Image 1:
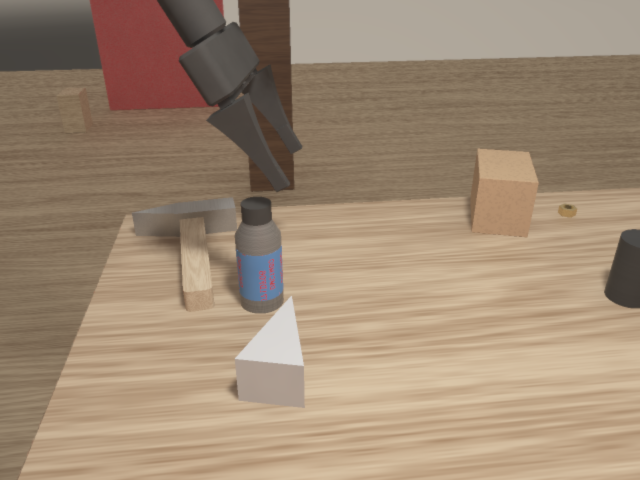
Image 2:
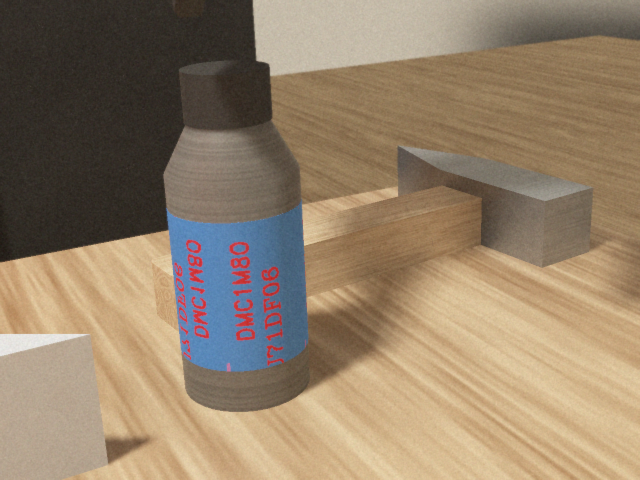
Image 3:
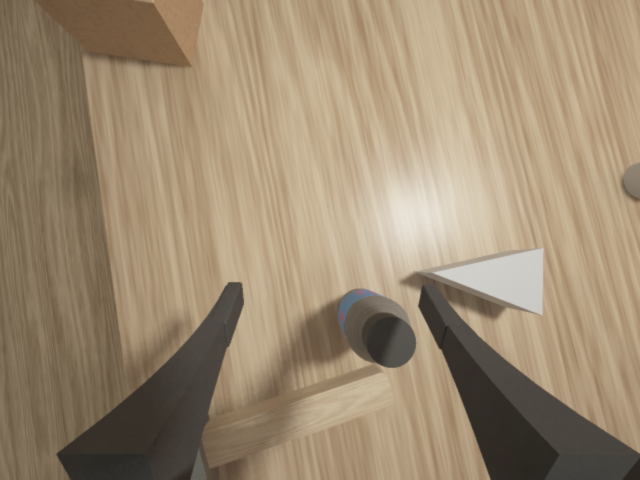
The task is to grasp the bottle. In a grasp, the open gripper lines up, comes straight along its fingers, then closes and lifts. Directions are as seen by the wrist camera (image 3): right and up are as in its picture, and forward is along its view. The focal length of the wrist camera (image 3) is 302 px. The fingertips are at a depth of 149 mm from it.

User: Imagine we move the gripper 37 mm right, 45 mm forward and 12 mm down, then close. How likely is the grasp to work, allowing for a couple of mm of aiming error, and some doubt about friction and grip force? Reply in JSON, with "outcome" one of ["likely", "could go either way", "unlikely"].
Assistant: {"outcome": "likely"}

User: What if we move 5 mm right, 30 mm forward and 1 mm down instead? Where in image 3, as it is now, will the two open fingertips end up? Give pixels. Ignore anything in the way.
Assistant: (264, 285) and (410, 287)

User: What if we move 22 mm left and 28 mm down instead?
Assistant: (198, 349) and (375, 351)

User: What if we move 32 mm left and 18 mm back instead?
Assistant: (158, 300) and (359, 303)

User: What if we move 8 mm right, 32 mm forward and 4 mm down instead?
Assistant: (271, 290) and (415, 292)
